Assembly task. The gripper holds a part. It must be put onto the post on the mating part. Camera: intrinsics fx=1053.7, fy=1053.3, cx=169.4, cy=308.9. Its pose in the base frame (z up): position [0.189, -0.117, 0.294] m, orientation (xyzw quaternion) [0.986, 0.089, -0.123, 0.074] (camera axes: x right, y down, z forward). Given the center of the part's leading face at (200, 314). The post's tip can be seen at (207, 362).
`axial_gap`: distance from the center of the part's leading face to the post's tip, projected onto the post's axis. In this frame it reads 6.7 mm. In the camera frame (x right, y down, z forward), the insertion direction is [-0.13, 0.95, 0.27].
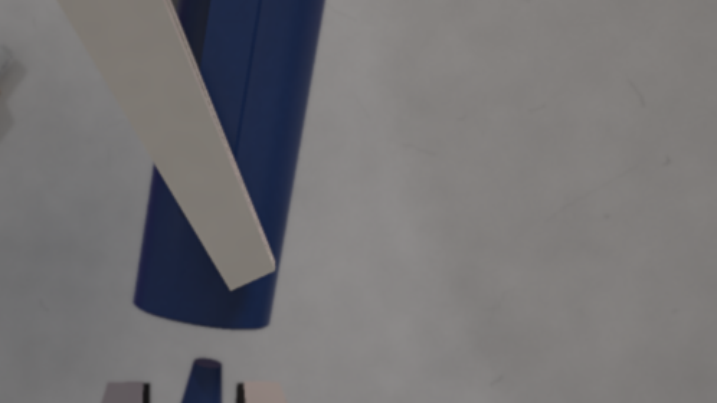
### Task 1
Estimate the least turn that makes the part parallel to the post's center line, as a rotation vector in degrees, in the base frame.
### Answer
[7, 0, 0]
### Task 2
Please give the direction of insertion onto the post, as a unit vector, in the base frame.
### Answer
[0.00, -0.99, -0.11]
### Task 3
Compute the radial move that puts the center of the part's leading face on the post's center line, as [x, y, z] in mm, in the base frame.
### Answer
[0.8, 0.4, -3.9]
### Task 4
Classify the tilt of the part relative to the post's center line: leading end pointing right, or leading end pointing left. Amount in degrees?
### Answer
1° left
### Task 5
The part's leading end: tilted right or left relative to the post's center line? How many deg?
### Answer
1° left
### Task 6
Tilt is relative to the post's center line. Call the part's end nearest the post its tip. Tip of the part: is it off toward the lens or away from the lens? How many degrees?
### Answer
Toward the lens, 6°
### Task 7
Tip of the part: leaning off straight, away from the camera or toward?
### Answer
Toward
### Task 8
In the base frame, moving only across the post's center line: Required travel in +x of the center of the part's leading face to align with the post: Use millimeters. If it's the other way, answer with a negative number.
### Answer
0.8
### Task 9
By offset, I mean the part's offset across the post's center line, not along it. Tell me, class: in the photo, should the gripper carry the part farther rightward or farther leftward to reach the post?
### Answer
It should carry it farther rightward.
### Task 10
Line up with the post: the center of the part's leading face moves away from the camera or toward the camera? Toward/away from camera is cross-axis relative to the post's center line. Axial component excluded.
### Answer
Away
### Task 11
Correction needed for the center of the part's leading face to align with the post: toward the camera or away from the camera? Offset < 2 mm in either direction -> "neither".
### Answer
Away
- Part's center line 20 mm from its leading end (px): (229, 136)
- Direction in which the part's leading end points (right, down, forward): [-0.15, 0.97, 0.17]
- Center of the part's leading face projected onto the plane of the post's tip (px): (192, 370)
